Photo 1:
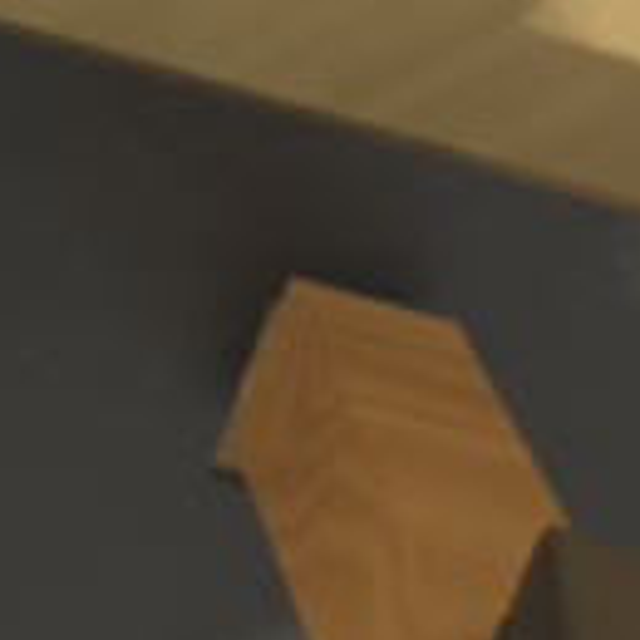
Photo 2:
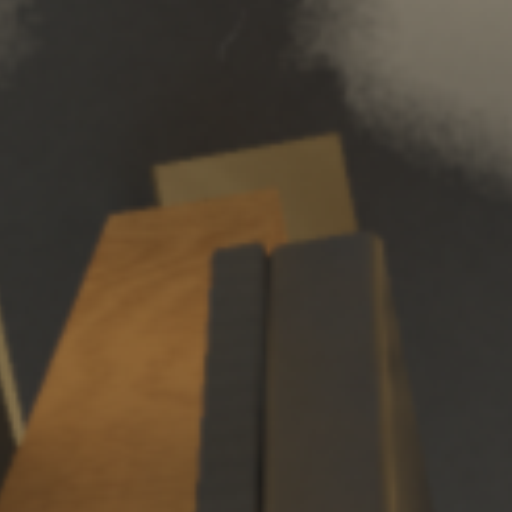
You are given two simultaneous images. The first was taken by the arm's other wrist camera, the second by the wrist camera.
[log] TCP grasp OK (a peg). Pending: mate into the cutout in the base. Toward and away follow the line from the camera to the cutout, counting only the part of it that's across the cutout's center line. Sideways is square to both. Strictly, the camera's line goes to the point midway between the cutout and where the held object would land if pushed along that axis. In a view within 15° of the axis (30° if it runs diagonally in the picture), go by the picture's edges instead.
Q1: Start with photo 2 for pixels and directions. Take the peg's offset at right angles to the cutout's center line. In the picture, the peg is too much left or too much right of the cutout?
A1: Too much left
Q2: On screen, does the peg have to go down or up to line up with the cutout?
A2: Up
